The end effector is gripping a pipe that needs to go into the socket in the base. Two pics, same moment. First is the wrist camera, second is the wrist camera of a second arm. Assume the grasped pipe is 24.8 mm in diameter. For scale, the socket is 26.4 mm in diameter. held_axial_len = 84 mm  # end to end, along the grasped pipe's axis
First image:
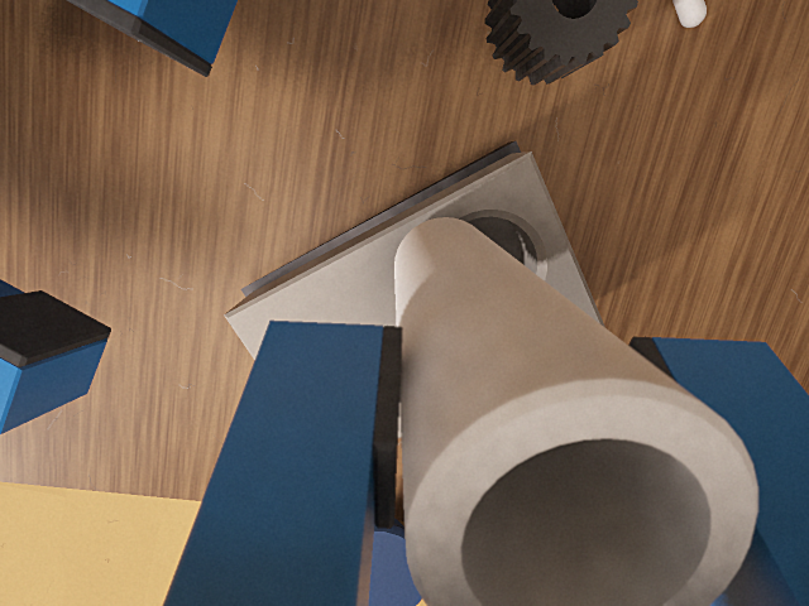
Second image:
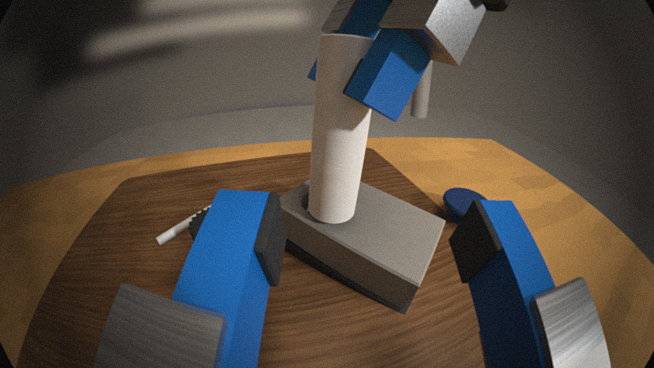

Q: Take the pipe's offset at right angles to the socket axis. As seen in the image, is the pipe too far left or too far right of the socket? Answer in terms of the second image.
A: Too far right
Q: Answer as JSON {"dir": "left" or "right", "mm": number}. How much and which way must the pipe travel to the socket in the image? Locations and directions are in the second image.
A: {"dir": "left", "mm": 5}
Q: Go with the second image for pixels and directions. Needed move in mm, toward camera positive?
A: -11 mm
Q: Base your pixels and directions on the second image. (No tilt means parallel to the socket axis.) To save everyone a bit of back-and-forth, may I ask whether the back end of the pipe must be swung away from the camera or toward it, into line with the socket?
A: Toward
